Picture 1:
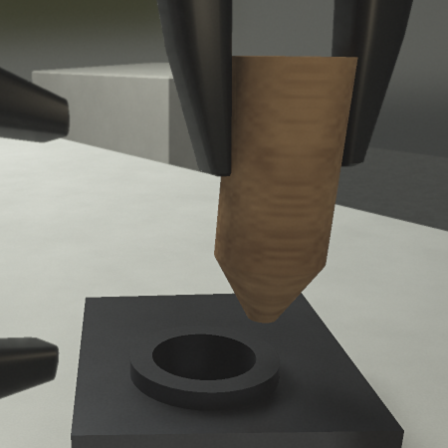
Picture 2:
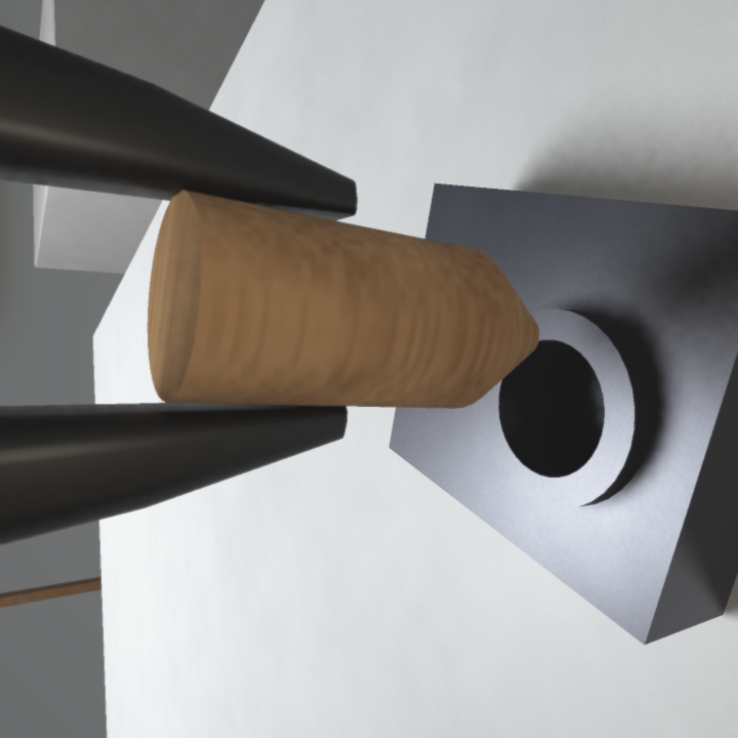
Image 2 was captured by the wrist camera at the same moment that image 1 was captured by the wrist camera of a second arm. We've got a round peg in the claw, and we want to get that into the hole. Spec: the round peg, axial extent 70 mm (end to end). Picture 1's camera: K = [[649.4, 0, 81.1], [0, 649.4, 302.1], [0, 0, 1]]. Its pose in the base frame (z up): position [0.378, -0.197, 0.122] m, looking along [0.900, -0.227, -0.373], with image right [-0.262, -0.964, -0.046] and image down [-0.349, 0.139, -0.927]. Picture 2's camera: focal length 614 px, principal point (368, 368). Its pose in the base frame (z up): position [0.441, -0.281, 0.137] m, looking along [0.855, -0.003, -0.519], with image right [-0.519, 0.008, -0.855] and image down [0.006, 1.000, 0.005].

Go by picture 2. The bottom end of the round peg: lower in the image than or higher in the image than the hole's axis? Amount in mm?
higher, 15.3 mm
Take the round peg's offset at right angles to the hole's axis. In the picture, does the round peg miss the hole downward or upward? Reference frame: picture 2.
It misses upward in the picture.
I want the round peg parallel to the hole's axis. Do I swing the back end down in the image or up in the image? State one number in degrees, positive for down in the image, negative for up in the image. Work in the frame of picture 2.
3
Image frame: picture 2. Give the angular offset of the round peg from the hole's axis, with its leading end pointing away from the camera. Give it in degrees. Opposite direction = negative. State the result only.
0
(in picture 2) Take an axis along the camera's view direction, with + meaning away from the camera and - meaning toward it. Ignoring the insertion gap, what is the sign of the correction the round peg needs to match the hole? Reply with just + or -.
+
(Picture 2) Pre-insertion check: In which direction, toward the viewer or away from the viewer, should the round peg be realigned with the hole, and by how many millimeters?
Away from the viewer, 5.6 mm
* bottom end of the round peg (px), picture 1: (261, 317)
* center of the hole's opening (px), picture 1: (203, 355)
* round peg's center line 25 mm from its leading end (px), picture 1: (271, 233)
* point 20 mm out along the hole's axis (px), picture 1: (205, 292)
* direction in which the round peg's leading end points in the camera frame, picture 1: [-0.01, 0.93, 0.36]
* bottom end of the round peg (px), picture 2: (524, 336)
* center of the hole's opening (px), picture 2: (546, 408)
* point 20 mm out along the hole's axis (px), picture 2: (477, 412)
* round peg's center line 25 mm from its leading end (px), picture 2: (425, 325)
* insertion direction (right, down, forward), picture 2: [0.85, -0.01, 0.52]
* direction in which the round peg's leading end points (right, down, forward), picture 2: [0.85, 0.05, 0.52]
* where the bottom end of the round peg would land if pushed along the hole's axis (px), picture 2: (565, 337)
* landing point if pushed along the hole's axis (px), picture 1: (259, 355)
